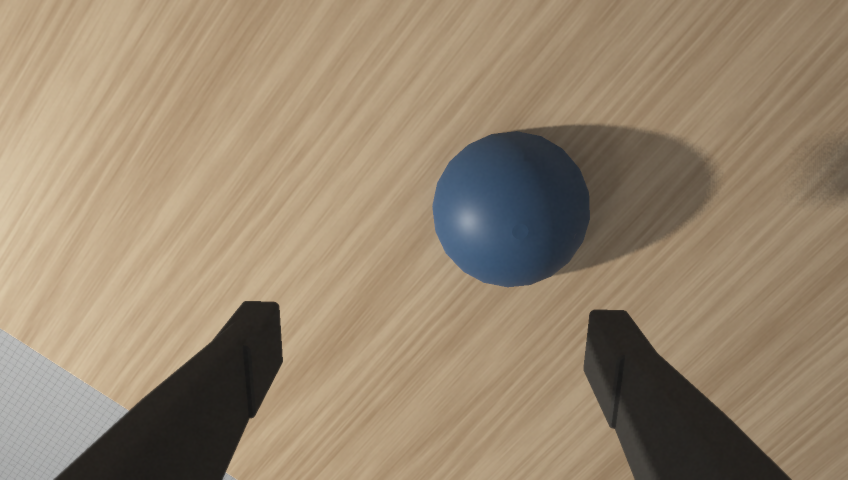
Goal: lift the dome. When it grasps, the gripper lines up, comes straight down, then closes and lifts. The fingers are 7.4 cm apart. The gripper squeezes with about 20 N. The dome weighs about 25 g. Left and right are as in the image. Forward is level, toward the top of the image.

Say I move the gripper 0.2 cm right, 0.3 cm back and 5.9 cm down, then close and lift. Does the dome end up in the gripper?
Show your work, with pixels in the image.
Open fingertips: (333, 263) and (549, 268)
Their height above the table: 1.2 cm
Way in: a finger hits the dome at (559, 255).
Answer: No

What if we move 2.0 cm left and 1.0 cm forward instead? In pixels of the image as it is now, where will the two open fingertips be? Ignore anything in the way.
(196, 295) and (504, 303)

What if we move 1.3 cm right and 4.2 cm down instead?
(357, 273) and (595, 279)

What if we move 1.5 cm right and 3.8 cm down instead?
(361, 278) and (604, 284)
